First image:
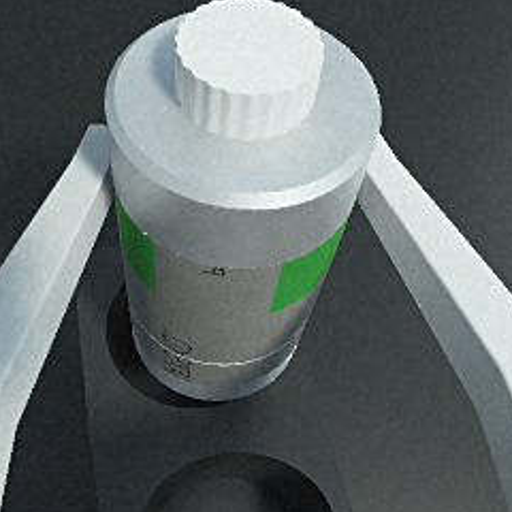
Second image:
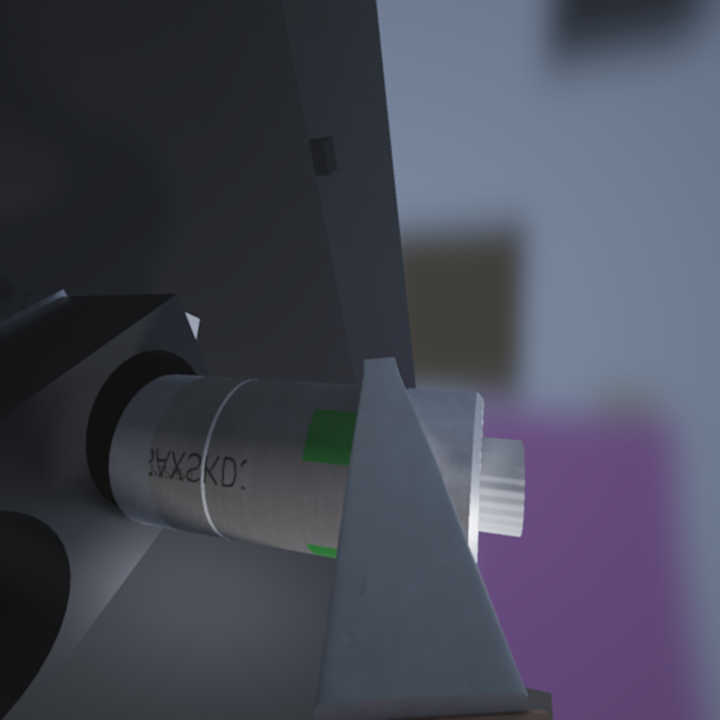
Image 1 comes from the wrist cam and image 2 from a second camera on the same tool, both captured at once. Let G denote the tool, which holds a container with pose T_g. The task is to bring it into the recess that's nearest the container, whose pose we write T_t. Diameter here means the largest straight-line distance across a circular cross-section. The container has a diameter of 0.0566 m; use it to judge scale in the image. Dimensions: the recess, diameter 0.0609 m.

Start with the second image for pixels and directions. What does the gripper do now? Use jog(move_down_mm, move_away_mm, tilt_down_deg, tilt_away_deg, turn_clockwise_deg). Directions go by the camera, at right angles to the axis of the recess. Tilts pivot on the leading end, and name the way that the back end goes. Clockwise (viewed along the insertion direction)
jog(-6.6, -4.1, 0, -2, 0)
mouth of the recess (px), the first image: (192, 327)
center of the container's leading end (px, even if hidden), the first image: (215, 326)
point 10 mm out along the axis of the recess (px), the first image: (192, 316)
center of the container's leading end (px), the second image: (165, 446)
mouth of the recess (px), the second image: (156, 428)
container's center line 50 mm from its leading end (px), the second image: (281, 460)
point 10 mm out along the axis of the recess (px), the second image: (178, 430)
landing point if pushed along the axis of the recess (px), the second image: (160, 446)
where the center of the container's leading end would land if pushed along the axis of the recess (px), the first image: (215, 328)
